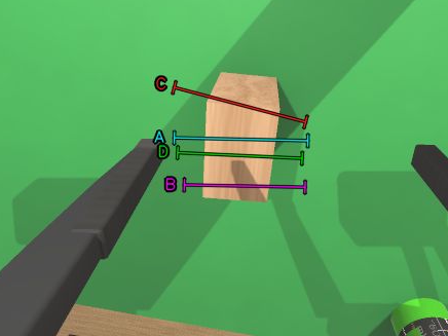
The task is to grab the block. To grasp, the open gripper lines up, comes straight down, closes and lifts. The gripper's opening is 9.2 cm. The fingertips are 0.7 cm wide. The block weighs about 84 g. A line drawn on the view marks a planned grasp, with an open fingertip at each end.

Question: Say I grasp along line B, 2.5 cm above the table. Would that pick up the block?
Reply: No.
